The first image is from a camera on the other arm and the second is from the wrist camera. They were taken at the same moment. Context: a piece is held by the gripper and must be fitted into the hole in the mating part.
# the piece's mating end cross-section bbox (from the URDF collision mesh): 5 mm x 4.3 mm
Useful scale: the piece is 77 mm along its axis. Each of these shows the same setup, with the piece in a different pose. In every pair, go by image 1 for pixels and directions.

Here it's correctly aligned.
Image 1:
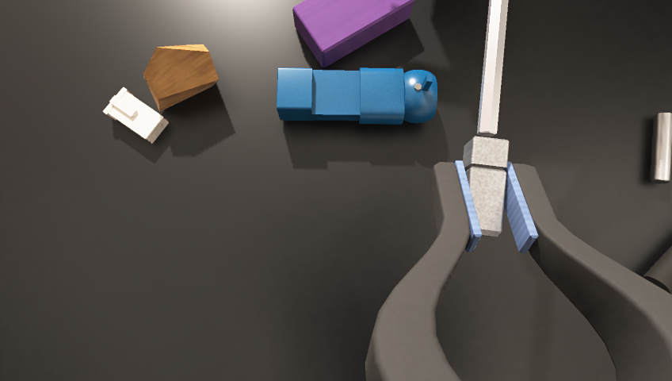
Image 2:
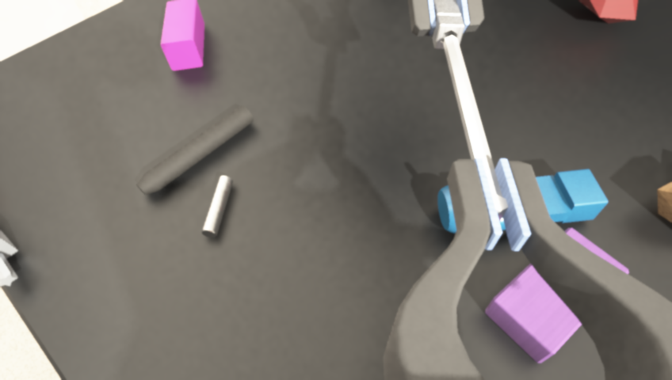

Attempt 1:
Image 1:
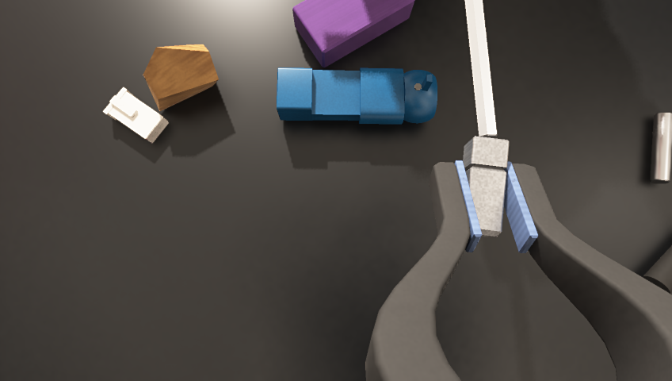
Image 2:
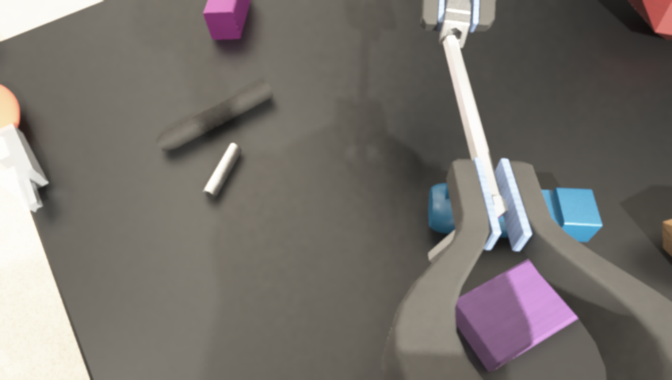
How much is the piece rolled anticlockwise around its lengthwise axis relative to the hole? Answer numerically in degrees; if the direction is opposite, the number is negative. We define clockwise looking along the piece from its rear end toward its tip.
-21

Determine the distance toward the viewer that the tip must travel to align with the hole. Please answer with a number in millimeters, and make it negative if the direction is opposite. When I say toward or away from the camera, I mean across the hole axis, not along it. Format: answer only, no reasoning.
1

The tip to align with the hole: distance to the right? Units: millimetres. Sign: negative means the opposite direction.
0

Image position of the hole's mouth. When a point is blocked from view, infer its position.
(485, 142)

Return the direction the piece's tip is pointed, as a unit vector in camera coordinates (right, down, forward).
[0.07, 0.99, -0.10]

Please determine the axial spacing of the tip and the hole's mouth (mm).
2

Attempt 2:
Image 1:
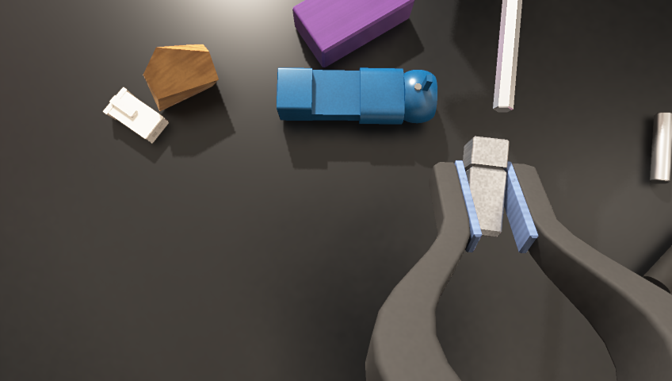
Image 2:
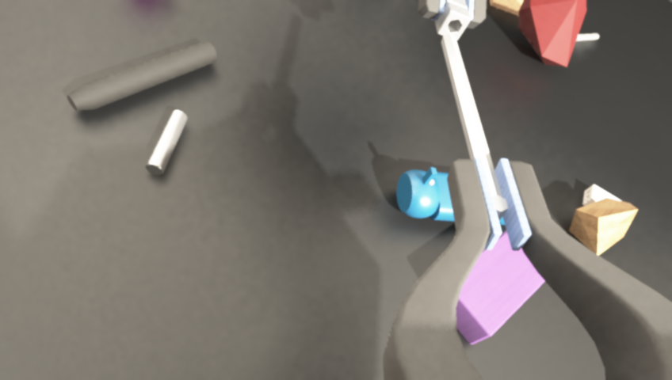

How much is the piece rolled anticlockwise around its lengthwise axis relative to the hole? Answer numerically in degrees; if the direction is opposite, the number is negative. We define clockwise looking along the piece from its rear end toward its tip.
14

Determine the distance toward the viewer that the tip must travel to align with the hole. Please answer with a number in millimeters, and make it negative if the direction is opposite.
2

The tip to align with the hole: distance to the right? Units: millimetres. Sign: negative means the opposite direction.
-3

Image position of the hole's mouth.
(485, 142)

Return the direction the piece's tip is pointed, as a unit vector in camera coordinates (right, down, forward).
[-0.13, 0.98, -0.12]

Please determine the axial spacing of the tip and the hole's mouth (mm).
9
